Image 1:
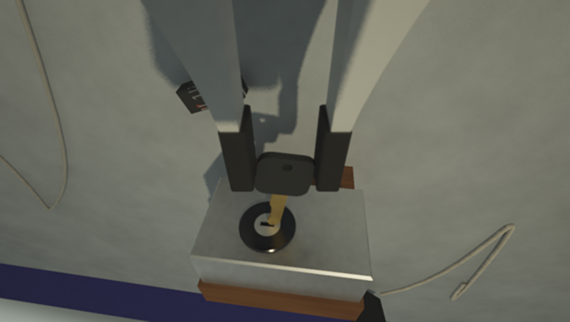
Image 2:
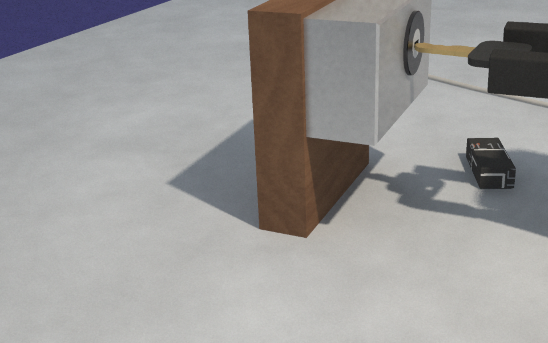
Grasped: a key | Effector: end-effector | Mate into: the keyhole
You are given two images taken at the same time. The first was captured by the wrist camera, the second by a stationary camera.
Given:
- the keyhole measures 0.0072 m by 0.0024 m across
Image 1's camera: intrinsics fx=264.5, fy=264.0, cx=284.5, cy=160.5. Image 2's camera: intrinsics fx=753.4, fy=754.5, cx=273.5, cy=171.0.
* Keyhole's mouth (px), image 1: (267, 224)
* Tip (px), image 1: (272, 223)
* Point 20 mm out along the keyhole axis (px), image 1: (265, 200)
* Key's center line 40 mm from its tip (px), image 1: (285, 172)
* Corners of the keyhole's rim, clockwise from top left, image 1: (260, 221), (274, 222), (274, 227), (259, 225)
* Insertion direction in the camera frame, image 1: [0.00, 0.70, 0.71]
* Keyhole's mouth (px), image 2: (416, 43)
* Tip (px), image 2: (415, 46)
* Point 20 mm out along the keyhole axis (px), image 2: (461, 46)
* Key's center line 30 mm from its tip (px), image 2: (481, 53)
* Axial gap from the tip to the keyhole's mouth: 0.4 mm
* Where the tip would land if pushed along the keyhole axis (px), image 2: (414, 46)
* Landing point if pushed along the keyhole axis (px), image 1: (272, 223)
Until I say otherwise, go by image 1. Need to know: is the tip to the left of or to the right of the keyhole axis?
Right
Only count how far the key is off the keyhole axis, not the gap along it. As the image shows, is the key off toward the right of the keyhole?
Yes
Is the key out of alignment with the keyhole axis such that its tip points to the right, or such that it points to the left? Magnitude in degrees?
Left, 9°
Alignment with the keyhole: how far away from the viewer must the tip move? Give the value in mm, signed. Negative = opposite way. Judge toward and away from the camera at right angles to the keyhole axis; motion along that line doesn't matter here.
-0.2
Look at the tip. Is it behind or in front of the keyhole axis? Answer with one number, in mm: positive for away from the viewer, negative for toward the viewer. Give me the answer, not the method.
0.2
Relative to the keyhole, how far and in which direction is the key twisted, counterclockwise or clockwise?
It's twisted 7° counterclockwise.
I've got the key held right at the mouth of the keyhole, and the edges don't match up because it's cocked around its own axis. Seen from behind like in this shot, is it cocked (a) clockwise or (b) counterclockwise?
b
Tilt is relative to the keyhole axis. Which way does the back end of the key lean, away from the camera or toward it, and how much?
Toward the camera, 3 degrees.
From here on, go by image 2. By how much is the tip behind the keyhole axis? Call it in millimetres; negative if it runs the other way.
-2.0
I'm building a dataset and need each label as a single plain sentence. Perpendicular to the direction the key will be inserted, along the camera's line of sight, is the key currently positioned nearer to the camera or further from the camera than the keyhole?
It is positioned nearer to the camera.
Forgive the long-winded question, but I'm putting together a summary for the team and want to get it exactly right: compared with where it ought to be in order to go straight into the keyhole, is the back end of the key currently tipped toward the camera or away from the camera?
Toward
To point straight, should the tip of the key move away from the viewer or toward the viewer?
toward
